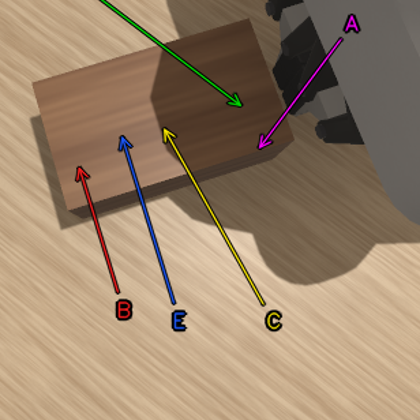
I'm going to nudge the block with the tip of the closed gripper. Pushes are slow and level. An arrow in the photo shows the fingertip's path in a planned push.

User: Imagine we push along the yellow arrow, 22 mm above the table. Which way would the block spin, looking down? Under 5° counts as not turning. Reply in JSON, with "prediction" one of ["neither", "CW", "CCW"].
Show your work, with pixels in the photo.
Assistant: The push goes from [263, 304] to [164, 129].
In the photo, it goes mostly up.
The center of mass is at [161, 124]. Projected to the push's height, it's at [161, 119].
The push's line passes through the center of mass.
Pushing up, through the center of mass, slides it with almost no turn.
Answer: {"prediction": "neither"}
